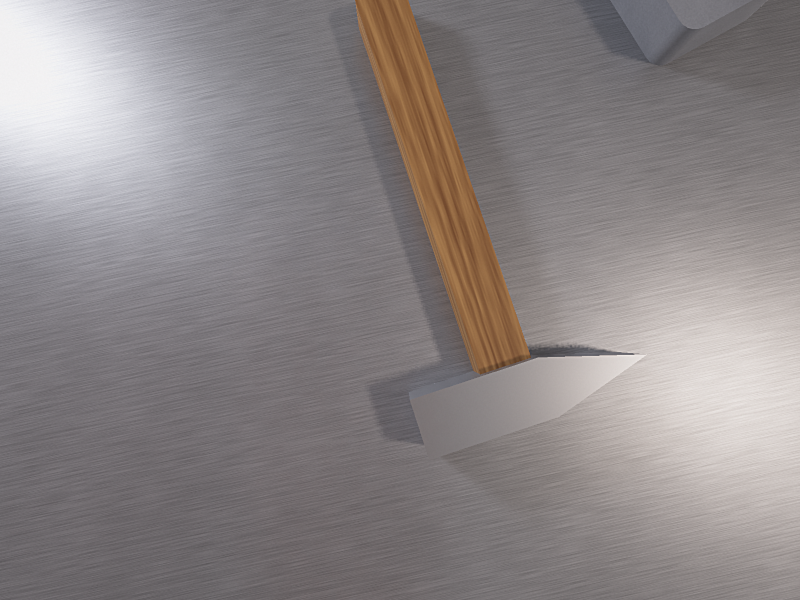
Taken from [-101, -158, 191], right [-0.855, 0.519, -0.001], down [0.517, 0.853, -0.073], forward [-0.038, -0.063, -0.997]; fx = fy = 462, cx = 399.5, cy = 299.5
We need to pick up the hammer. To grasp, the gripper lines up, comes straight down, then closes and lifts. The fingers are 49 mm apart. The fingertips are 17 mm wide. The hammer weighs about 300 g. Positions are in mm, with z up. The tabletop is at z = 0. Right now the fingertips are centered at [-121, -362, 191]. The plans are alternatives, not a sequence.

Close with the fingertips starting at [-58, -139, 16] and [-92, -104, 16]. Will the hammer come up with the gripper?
No.

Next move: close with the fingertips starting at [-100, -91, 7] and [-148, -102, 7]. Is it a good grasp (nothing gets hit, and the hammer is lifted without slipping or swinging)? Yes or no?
No

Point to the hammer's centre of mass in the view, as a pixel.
[497, 370]

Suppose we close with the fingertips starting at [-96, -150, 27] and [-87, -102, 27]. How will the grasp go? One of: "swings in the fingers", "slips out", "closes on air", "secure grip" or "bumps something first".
closes on air

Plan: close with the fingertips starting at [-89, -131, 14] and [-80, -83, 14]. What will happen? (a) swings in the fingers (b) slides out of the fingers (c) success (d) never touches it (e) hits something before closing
e

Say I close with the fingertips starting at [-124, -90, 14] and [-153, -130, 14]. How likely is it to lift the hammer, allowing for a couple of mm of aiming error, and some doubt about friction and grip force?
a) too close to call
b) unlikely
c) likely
c

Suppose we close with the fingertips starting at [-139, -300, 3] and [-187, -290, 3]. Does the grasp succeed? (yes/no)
no
